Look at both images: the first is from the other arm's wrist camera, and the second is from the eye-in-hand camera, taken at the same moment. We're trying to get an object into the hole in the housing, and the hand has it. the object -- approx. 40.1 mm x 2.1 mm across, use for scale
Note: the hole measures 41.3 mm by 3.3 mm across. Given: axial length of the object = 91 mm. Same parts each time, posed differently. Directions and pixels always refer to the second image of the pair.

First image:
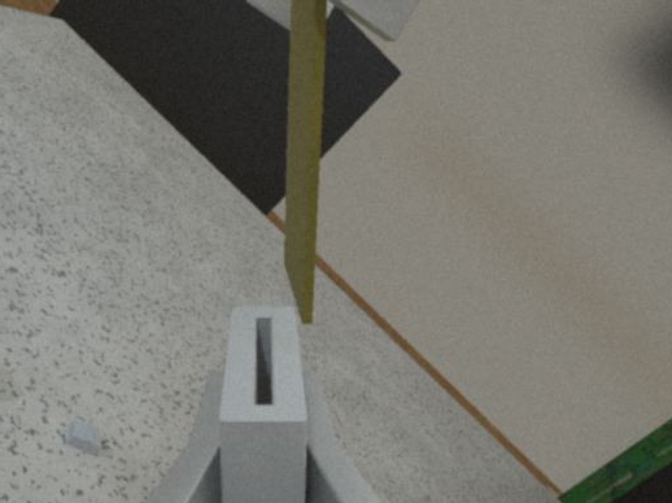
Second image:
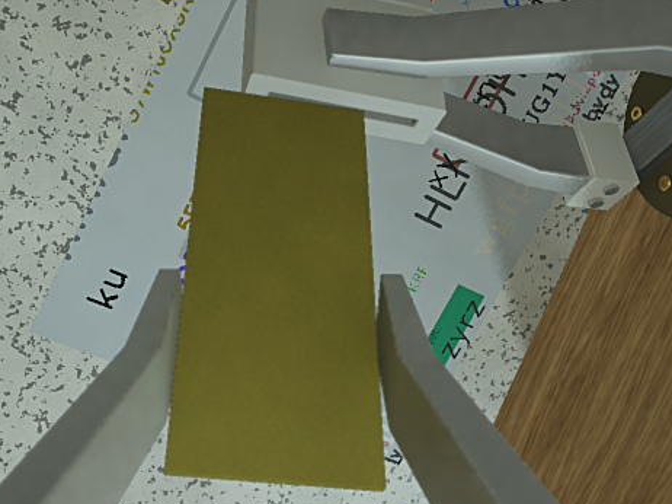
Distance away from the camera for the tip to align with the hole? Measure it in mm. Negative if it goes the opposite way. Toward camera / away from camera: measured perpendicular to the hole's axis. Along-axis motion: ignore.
12.7

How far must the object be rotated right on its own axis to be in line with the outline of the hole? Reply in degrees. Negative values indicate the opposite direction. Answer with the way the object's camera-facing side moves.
4

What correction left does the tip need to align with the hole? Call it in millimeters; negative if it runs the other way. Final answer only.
-14.9
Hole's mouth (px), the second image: (342, 110)
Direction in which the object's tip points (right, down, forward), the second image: [0.03, -0.83, 0.56]

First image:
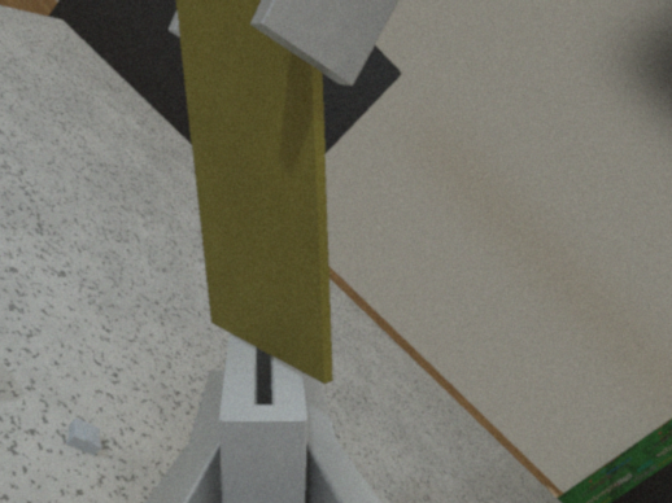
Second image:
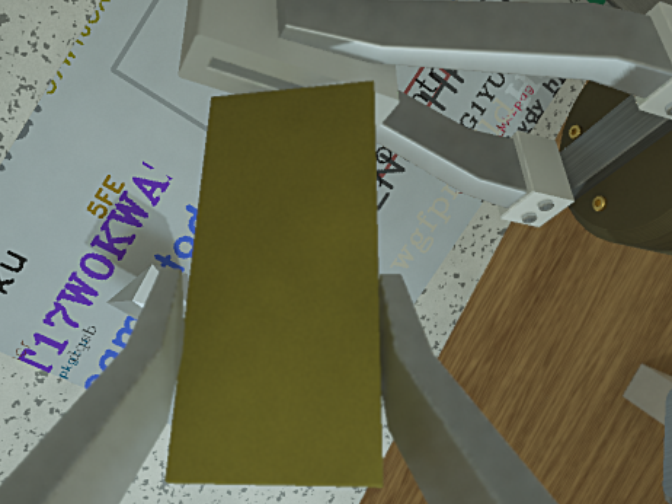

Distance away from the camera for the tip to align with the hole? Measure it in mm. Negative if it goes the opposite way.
0.4

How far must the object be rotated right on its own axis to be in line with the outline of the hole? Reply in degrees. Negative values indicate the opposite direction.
35

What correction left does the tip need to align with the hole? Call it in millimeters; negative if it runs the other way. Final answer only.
0.2
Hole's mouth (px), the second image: (290, 88)
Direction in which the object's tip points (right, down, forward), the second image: [0.06, -0.86, 0.51]

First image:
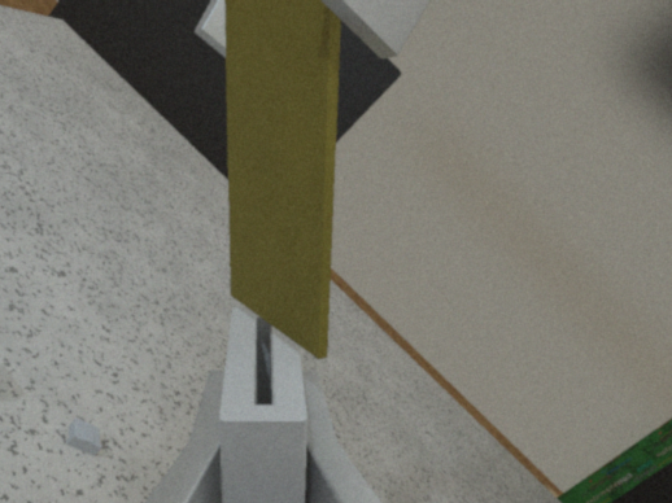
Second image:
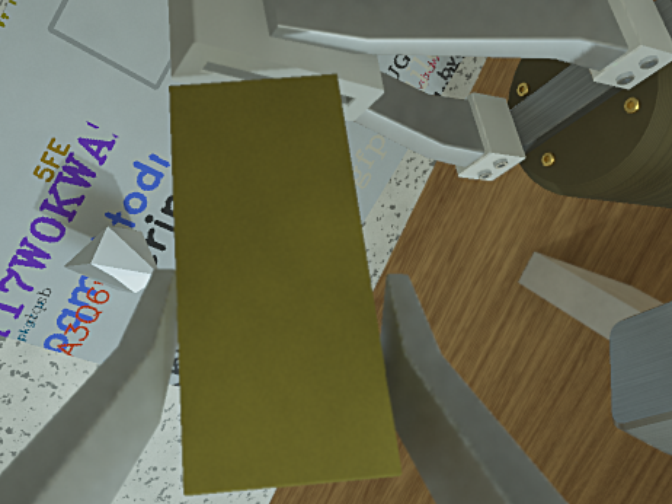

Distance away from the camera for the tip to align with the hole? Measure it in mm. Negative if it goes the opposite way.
6.8

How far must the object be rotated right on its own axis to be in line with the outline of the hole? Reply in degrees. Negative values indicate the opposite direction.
28

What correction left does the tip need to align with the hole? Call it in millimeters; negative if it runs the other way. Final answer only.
-6.7
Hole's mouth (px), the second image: (281, 85)
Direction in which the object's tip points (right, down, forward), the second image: [-0.09, -0.89, 0.45]
